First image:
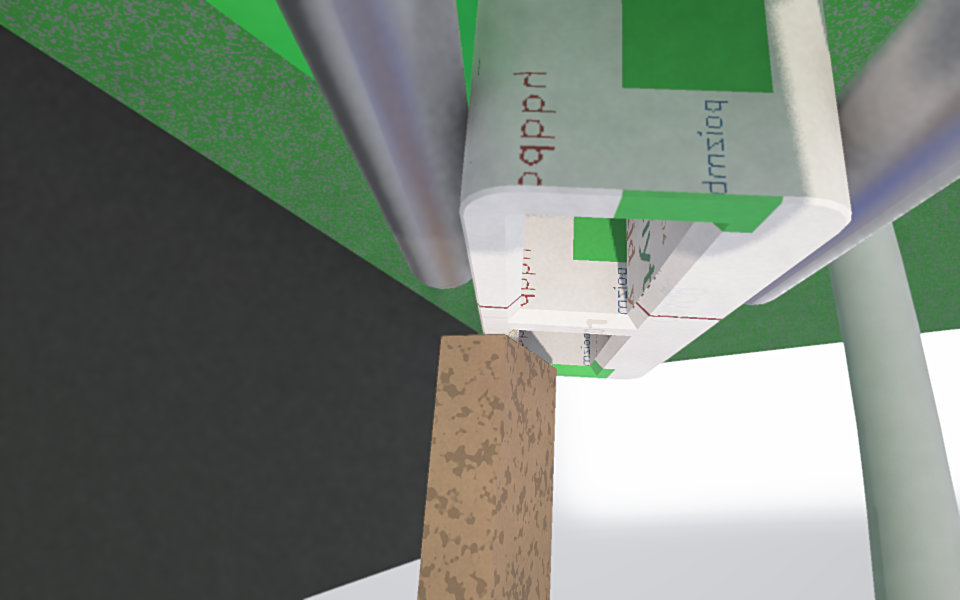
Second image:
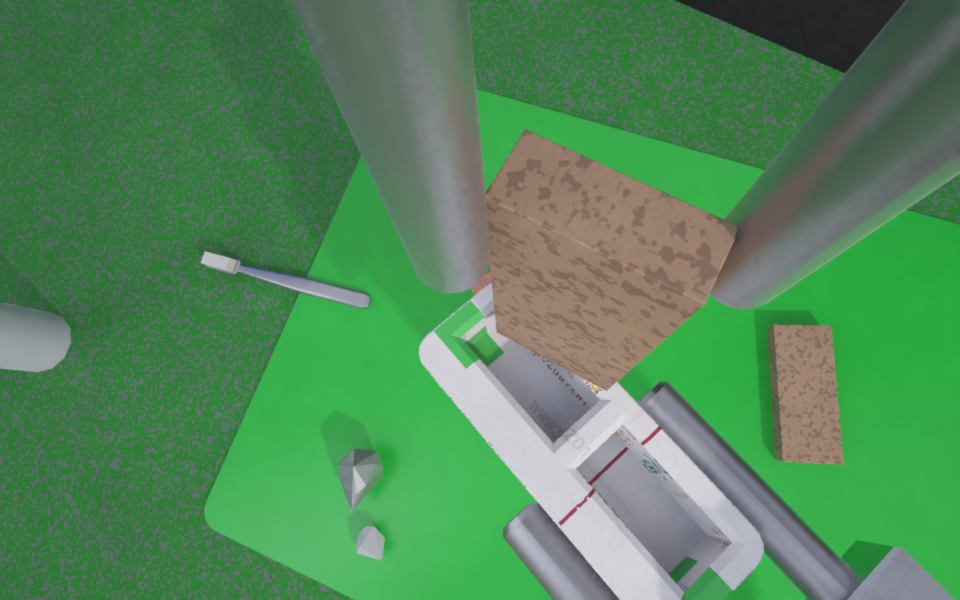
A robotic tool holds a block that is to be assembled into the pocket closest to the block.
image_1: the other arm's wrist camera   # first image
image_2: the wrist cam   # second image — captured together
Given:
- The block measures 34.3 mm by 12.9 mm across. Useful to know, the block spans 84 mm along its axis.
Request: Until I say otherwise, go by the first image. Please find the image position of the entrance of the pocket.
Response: [559, 356]
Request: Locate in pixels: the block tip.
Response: [505, 353]
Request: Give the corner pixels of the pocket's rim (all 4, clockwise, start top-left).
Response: [518, 332], [618, 338], [589, 374], [516, 369]
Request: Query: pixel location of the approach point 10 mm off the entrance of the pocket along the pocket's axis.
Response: [558, 404]
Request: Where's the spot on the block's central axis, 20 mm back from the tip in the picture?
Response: [499, 451]
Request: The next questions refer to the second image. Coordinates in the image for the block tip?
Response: [560, 341]
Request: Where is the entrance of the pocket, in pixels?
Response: [529, 366]
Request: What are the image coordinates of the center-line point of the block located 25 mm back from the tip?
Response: [569, 318]
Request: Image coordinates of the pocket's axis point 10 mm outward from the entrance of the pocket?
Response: [530, 360]
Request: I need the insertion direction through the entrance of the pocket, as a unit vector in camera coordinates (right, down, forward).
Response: [0.04, 0.31, 0.95]
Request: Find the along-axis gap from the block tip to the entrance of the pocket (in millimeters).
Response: 0 mm
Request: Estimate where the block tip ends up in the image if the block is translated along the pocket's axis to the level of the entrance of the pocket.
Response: [560, 341]
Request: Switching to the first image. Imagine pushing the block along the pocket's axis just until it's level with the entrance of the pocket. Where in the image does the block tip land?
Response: [505, 352]
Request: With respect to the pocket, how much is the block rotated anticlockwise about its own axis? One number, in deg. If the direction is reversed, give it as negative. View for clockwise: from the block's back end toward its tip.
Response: 20
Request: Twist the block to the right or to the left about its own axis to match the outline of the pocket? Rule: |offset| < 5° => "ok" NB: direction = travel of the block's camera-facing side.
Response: right
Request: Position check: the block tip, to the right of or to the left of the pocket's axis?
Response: left
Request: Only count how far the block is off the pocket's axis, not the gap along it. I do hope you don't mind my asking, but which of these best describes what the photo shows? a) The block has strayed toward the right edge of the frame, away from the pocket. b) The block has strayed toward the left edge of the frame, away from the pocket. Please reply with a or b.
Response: b
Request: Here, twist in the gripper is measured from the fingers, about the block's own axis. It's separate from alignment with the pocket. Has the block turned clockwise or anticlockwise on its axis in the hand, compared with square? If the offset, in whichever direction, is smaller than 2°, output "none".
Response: clockwise
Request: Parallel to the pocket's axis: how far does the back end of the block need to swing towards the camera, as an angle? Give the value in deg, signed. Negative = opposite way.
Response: 0
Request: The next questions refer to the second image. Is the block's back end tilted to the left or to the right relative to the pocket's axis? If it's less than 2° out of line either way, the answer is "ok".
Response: ok
